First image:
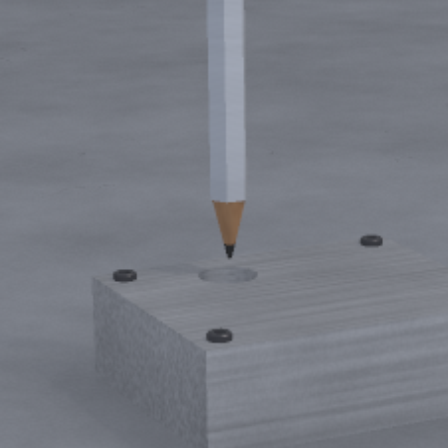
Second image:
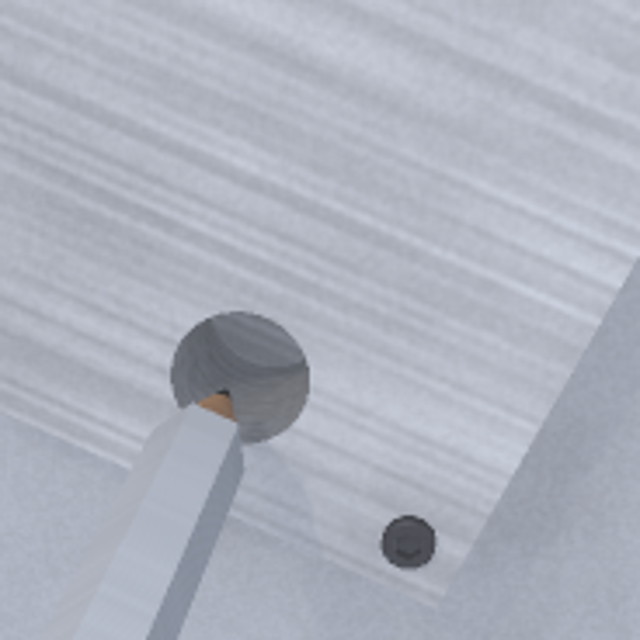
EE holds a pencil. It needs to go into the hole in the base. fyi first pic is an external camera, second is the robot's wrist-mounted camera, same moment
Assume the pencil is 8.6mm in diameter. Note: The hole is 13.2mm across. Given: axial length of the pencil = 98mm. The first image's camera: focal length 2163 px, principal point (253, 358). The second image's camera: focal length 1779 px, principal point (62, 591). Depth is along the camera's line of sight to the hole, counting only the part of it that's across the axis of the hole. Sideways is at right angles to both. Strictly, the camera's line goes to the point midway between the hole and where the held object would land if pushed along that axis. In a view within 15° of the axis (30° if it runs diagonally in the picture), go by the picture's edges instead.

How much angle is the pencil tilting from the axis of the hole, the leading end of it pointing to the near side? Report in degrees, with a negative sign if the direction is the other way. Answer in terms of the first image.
0
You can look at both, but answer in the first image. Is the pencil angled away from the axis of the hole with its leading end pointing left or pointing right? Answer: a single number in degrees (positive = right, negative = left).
0
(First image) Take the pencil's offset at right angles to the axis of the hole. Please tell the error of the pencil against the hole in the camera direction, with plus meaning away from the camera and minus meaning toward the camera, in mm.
+0.6 mm
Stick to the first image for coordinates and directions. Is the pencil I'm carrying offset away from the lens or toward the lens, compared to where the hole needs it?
It's offset away from the lens.
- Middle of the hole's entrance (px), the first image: (228, 275)
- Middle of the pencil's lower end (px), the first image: (229, 257)
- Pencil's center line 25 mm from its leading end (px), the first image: (227, 145)
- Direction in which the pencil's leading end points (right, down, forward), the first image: [0.01, 0.95, 0.31]
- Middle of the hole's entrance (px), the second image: (239, 379)
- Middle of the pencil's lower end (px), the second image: (225, 393)
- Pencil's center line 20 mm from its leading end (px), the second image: (184, 480)
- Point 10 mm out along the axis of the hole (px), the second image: (221, 418)
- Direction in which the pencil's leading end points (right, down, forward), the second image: [0.24, -0.45, 0.86]
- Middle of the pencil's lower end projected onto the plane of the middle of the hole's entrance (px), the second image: (231, 379)
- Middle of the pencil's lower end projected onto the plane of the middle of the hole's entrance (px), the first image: (230, 274)
